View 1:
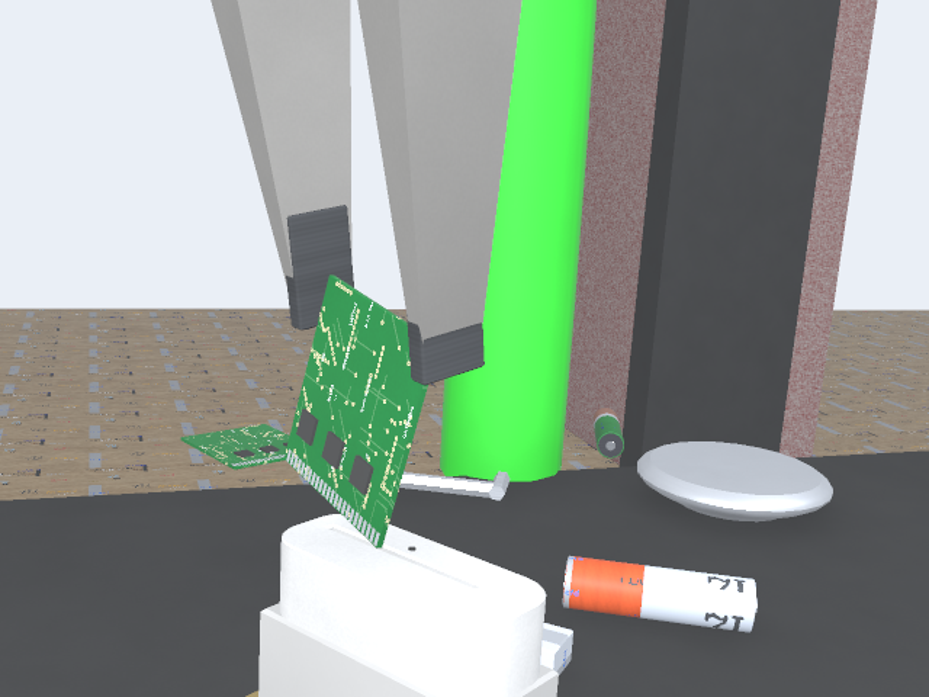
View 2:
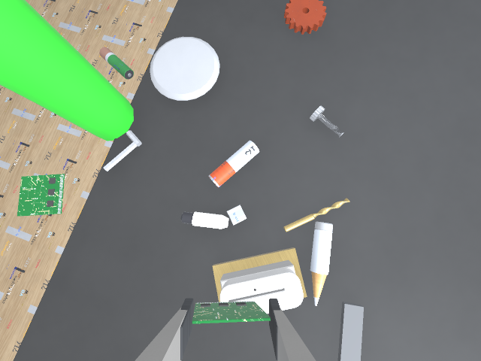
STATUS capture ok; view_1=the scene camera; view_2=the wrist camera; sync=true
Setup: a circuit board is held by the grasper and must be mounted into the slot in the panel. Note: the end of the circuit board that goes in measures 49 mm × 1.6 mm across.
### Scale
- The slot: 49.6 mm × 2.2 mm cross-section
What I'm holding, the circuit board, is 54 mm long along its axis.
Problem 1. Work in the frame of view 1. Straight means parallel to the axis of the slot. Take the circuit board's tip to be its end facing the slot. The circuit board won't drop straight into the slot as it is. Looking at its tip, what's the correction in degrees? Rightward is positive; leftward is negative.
+12°
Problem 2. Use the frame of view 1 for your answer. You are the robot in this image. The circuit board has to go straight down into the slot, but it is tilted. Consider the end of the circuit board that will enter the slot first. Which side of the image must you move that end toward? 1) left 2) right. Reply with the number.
2
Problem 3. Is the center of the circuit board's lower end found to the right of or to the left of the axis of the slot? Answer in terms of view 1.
Left
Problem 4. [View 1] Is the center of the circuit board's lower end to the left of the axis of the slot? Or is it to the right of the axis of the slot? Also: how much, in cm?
Left, 1.8 cm
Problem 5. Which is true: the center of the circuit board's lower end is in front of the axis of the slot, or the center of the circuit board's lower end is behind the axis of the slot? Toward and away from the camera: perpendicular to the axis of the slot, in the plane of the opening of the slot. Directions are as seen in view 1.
Behind
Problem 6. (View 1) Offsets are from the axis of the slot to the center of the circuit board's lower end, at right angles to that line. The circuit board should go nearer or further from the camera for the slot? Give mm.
Nearer, 19 mm.
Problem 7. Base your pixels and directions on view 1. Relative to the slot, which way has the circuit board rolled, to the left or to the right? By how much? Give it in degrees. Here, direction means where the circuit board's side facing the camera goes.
Left, 12 degrees
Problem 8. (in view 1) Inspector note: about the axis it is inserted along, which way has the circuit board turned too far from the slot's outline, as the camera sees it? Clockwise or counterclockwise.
clockwise
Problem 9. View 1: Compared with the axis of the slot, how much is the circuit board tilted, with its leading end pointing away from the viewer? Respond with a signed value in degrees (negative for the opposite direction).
+5
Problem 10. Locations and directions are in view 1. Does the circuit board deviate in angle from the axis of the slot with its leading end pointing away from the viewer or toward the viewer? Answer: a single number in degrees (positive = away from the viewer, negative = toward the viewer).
+5
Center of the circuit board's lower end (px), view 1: [329, 501]
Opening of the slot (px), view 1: [399, 554]
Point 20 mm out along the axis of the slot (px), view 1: [403, 477]
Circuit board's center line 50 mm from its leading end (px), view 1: [376, 323]
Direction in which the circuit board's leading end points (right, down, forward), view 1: [-0.27, 0.92, 0.28]
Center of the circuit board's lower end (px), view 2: [225, 302]
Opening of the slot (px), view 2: [256, 295]
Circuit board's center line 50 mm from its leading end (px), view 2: [231, 319]
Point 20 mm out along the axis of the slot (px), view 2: [256, 303]
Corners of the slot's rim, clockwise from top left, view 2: [227, 299], [283, 287], [284, 290], [228, 302]
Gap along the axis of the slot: 0.6 cm
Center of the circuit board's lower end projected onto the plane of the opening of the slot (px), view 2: [226, 300]
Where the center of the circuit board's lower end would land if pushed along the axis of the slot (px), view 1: [329, 523]
